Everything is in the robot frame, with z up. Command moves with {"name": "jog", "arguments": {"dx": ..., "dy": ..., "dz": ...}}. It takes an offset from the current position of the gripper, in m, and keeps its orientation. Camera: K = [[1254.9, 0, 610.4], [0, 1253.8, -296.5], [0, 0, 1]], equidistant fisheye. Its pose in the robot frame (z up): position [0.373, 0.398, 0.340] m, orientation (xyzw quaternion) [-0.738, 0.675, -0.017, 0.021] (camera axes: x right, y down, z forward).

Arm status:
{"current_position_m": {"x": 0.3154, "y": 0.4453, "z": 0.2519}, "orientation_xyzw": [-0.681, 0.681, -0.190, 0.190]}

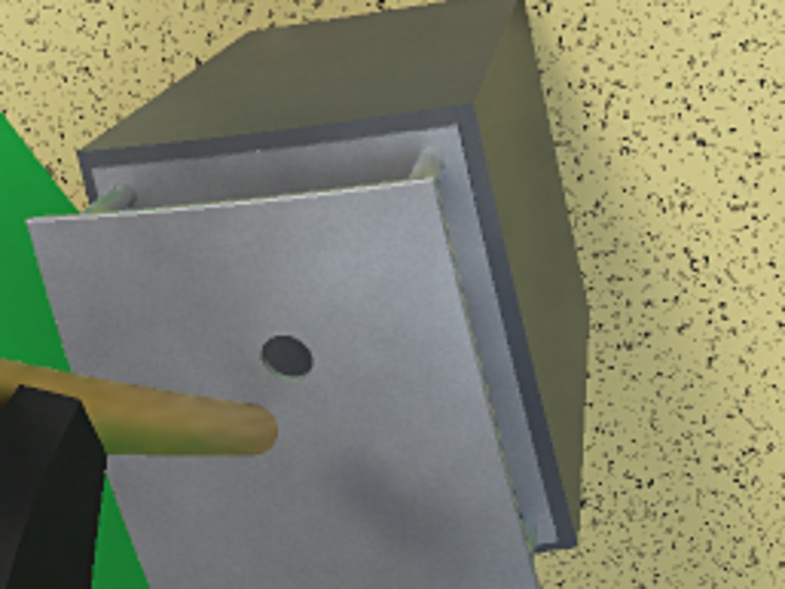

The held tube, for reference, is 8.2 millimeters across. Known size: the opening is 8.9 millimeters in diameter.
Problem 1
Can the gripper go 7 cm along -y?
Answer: {"name": "jog", "arguments": {"dx": 0.0000, "dy": -0.0700, "dz": 0.0000}}
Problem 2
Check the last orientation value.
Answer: [-0.681, 0.681, -0.190, 0.190]
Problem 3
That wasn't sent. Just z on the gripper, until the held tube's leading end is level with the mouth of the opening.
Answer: {"name": "jog", "arguments": {"dx": 0.0000, "dy": 0.0000, "dz": -0.0220}}
